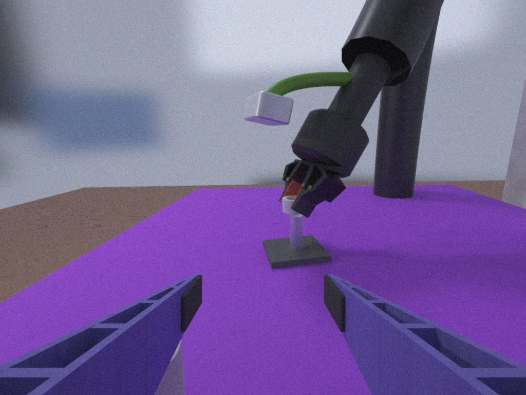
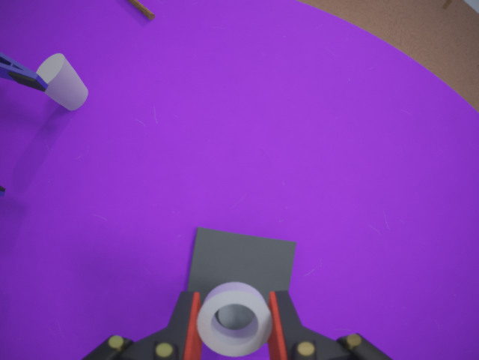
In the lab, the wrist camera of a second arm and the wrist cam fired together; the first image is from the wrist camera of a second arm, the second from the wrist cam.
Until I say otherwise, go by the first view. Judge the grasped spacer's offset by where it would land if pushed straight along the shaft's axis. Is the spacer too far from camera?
No
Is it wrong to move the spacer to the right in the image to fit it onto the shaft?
No
